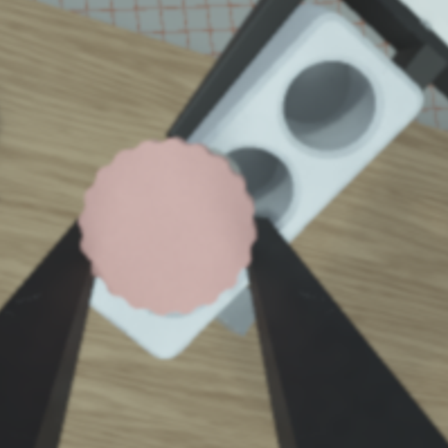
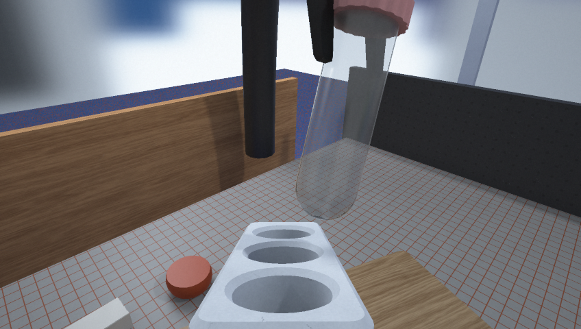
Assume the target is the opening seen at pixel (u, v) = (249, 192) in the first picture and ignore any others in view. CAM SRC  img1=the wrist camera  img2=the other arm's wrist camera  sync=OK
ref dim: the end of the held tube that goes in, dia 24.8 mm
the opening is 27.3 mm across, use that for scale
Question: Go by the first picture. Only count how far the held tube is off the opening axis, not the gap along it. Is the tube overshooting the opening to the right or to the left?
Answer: left

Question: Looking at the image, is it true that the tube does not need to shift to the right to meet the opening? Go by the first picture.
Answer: No

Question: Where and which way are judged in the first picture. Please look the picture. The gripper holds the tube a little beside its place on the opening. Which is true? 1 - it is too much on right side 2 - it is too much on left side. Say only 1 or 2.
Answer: 2

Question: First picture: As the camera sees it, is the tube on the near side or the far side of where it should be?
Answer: the near side

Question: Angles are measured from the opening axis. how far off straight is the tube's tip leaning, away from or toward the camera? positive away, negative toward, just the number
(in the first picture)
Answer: +14°

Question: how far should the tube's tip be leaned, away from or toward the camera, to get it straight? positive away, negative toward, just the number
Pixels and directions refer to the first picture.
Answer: -14°

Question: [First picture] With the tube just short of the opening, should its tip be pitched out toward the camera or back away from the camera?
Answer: Out toward the camera

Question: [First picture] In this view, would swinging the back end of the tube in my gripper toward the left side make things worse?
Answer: Yes
